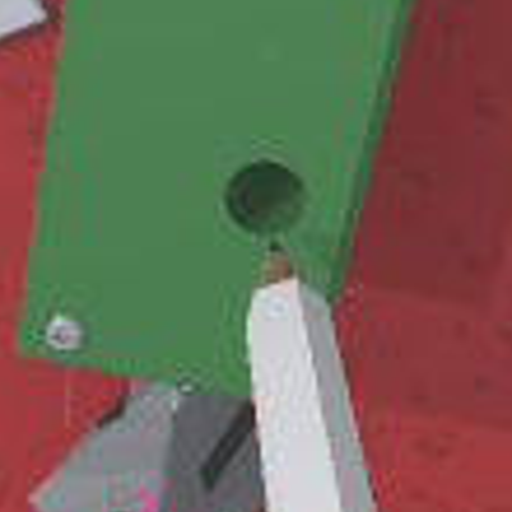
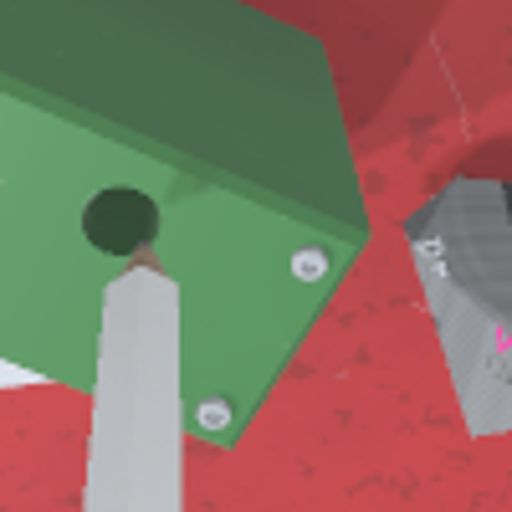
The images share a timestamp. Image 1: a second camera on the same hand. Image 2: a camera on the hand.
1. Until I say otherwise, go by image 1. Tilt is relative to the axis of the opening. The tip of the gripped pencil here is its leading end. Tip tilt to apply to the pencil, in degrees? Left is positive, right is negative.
-8°
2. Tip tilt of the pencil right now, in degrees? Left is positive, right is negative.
+8°
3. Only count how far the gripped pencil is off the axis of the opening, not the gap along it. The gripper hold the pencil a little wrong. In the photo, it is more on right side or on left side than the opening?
Right side
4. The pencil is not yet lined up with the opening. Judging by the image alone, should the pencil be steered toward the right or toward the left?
Toward the left
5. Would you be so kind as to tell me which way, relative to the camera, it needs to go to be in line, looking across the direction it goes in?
Toward the camera
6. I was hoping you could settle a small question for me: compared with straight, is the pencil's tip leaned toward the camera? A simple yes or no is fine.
No
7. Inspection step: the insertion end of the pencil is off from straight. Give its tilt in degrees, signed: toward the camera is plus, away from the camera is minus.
-4°
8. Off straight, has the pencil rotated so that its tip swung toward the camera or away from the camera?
Away from the camera
